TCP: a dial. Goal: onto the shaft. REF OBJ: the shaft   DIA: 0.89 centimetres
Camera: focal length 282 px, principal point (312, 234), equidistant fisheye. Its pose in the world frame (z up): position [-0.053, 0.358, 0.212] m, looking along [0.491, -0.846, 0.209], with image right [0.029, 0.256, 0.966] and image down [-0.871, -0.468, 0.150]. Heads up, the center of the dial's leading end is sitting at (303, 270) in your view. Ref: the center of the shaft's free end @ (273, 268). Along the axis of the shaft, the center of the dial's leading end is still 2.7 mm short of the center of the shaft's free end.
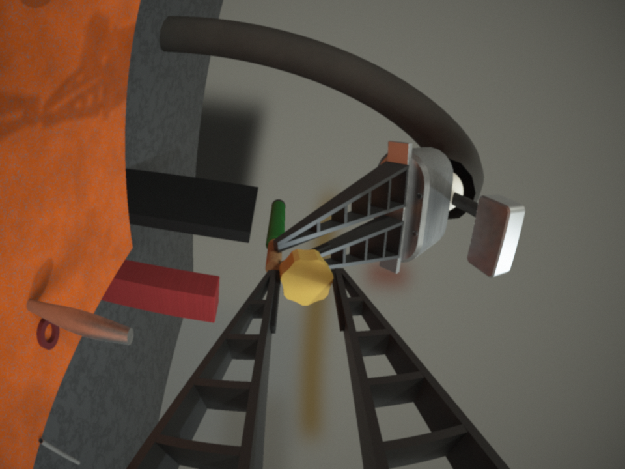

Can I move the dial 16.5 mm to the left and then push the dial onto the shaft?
Not yet. Swing the dial's back end 4 degrees to the left and 5 degrees further from the camera, pivoting on its leading end. Then make that move, and slide it straight on.
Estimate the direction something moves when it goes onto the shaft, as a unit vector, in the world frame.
[0.79, -0.61, 0.05]
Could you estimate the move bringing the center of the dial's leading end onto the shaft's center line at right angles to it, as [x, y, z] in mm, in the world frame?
[-1.4, -3.1, -16.1]
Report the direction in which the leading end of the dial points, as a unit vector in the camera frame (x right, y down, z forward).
[-0.15, -0.31, 0.94]
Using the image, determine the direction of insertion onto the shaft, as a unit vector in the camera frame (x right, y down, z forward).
[-0.09, -0.40, 0.91]
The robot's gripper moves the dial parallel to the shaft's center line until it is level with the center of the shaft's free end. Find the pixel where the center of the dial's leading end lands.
(303, 268)
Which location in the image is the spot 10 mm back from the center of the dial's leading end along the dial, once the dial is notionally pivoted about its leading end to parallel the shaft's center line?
(304, 280)
